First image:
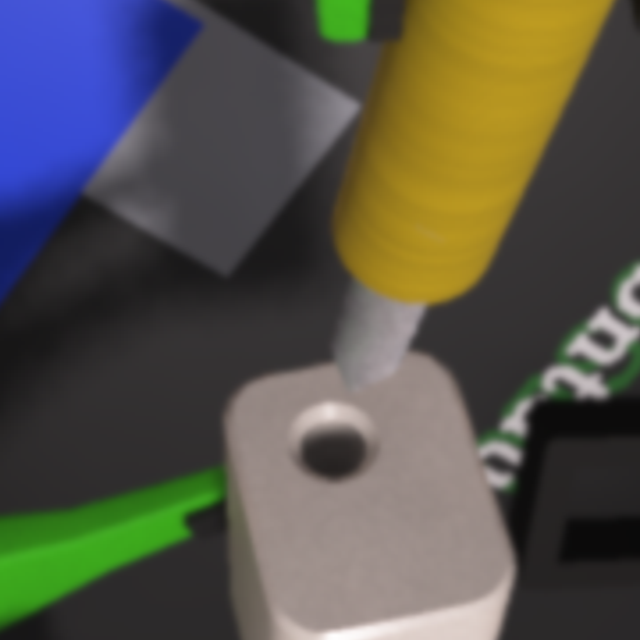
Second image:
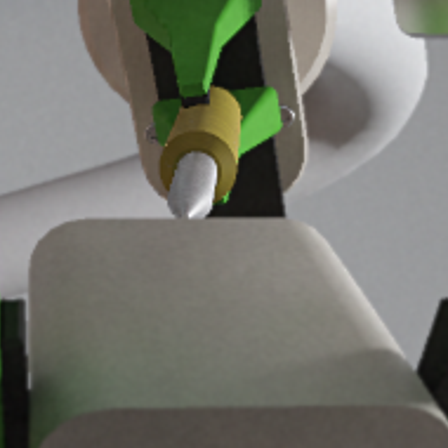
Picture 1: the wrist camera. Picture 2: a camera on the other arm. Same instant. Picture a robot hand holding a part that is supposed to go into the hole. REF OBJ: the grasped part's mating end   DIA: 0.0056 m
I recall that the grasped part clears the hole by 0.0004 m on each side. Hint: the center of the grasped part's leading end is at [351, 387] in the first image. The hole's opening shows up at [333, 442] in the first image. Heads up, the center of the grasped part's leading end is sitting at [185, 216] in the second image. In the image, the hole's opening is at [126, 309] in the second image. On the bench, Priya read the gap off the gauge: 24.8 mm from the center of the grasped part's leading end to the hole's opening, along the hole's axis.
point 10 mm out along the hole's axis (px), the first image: [337, 388]
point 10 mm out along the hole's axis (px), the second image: [118, 273]
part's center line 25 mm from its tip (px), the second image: [196, 173]
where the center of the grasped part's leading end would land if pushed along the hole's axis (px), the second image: [217, 294]
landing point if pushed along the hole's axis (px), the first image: [340, 526]

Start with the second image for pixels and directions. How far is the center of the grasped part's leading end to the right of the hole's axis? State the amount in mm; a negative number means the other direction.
9.0

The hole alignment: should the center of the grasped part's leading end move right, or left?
left

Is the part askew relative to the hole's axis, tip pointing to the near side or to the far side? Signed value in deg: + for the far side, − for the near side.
-7

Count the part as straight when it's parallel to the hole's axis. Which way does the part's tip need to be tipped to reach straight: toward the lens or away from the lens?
Away from the lens, by 7°.
